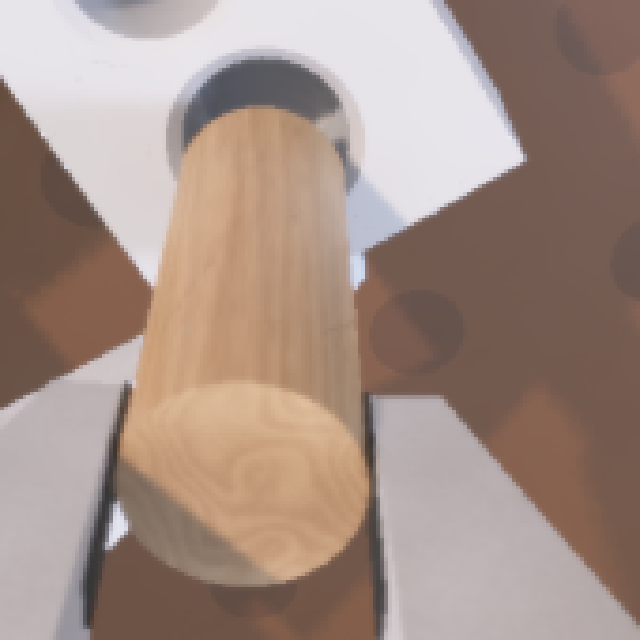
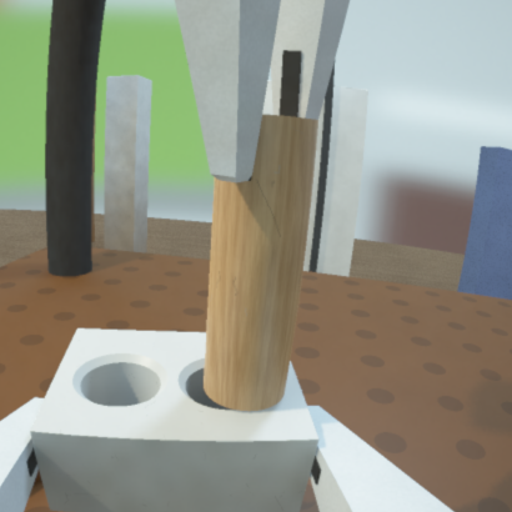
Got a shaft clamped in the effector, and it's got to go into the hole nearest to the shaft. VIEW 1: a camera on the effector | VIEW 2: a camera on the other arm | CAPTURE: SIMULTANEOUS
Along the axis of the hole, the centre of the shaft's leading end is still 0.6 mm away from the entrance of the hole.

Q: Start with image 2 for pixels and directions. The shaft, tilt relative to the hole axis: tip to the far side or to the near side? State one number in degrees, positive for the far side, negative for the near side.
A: -0.2

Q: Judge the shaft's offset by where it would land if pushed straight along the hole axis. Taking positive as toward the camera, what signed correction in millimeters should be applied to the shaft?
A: -3 mm

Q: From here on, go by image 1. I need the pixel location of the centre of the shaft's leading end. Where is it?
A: (261, 185)

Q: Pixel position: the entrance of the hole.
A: (265, 143)

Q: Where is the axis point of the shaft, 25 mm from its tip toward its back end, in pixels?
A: (256, 267)

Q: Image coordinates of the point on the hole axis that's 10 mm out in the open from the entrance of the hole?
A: (263, 171)

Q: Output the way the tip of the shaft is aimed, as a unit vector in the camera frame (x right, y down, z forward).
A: [-0.03, -0.31, 0.95]

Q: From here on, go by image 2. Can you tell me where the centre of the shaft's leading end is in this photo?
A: (244, 386)

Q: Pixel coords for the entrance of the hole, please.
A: (226, 380)

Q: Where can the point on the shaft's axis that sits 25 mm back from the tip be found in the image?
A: (253, 301)

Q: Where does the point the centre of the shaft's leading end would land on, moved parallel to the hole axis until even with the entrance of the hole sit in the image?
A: (244, 388)

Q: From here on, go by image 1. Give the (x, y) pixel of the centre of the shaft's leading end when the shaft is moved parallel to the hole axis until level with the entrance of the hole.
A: (262, 183)

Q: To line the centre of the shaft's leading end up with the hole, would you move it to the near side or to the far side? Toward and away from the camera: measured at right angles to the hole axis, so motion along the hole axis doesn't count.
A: near side

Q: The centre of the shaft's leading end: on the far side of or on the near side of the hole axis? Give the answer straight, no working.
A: far side
